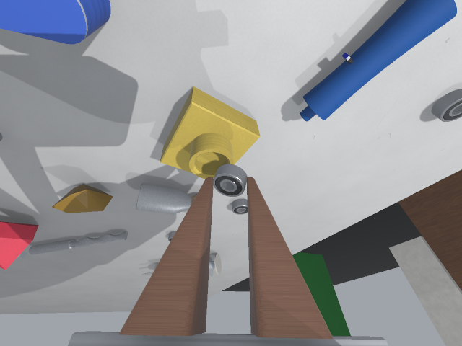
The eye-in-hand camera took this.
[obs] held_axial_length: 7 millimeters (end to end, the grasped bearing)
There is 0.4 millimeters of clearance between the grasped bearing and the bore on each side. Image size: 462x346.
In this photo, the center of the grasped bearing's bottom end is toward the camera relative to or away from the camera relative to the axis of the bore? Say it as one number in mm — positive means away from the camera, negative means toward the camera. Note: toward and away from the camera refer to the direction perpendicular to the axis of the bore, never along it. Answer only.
5

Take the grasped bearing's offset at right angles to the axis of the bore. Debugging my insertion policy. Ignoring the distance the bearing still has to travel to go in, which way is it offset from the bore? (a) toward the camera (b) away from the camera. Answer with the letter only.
b

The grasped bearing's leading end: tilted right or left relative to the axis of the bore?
right

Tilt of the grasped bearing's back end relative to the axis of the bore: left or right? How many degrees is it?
left, 18 deg

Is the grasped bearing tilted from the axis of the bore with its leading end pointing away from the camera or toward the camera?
away

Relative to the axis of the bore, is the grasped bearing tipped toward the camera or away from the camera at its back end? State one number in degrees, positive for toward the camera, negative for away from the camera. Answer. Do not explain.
6
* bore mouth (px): (211, 165)
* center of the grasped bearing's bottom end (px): (232, 176)
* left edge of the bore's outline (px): (194, 166)
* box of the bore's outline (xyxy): [194, 153, 228, 176]
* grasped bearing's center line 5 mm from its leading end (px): (229, 183)
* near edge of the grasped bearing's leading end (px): (232, 164)
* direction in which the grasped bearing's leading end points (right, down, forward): [0.25, -0.66, 0.70]
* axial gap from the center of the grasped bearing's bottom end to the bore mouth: 3 mm
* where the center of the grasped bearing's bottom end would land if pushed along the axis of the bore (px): (231, 171)
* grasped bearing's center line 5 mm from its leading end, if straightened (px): (232, 184)
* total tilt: 19 deg
